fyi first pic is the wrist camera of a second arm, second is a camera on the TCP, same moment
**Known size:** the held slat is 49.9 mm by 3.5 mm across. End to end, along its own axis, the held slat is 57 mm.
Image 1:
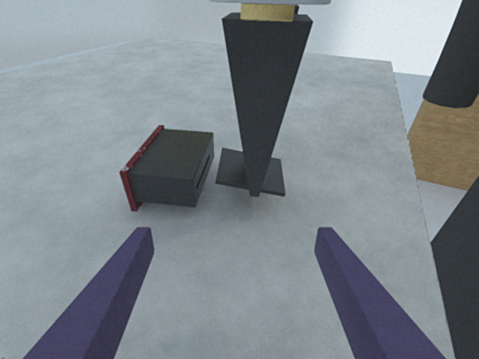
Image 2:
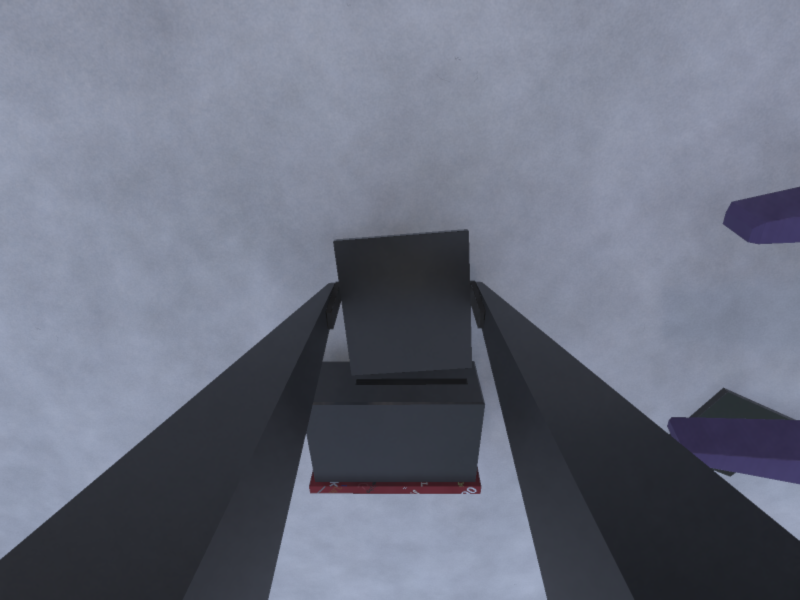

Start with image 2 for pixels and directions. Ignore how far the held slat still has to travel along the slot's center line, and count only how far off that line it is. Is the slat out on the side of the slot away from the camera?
No

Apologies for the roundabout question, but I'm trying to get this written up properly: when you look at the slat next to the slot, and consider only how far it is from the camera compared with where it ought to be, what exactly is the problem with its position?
It's too close to the camera

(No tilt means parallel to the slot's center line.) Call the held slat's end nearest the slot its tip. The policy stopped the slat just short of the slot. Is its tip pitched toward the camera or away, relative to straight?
Its tip is pitched toward the camera.

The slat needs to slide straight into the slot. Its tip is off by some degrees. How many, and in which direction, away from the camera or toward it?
10.2 degrees, toward the camera.

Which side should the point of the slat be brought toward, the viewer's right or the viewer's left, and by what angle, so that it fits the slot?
The viewer's left, 4.3°

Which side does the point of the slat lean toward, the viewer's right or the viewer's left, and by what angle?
The viewer's right, 4.3°

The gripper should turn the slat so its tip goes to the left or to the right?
So the tip goes to the left.
